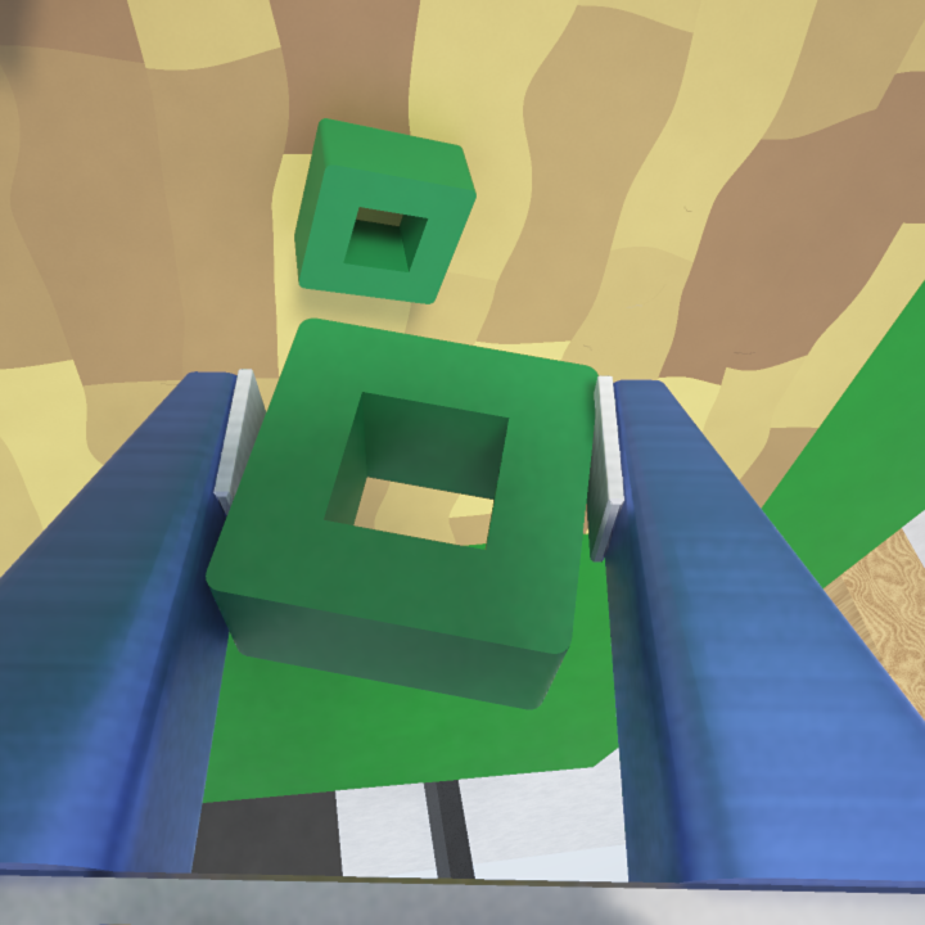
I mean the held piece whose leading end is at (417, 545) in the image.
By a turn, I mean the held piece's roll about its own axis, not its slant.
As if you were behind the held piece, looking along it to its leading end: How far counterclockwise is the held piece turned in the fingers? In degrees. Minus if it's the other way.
-9
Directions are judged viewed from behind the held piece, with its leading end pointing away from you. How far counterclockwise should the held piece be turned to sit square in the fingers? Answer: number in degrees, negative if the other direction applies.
9
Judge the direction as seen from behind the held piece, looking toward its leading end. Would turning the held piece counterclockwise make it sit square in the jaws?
yes
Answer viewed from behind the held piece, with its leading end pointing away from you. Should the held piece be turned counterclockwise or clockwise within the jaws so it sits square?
counterclockwise
